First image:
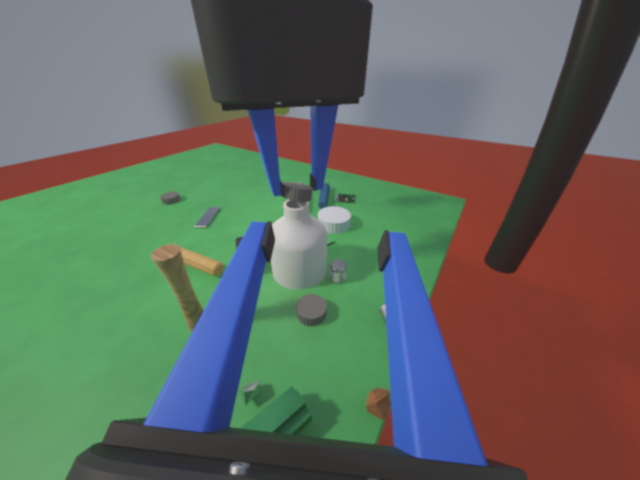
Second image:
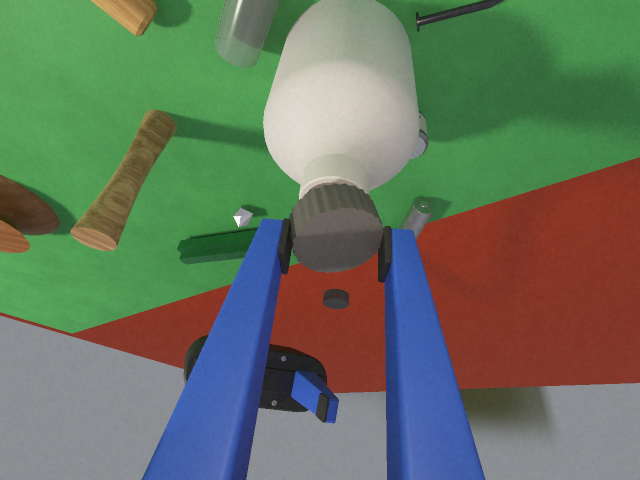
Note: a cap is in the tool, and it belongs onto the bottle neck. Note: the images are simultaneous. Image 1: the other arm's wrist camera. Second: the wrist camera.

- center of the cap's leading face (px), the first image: (295, 197)
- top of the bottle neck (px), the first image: (296, 203)
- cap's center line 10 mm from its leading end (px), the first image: (297, 188)
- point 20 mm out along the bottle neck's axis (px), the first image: (295, 187)
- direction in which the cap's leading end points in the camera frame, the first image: [-0.17, 0.91, 0.37]
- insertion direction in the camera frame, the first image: [0.00, 0.81, 0.59]
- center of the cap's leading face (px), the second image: (332, 218)
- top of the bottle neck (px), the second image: (333, 202)
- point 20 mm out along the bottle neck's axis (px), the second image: (330, 244)
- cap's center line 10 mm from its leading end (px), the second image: (337, 237)
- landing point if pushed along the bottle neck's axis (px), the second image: (333, 203)
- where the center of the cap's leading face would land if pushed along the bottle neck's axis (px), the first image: (296, 203)
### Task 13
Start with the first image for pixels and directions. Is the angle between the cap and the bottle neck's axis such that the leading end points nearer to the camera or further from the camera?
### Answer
nearer
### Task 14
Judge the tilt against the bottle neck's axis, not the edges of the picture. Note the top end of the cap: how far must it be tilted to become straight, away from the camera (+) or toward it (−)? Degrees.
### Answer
-13°
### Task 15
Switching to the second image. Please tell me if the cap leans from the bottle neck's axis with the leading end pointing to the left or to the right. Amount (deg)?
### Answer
left, 14°
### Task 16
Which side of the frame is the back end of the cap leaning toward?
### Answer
Right
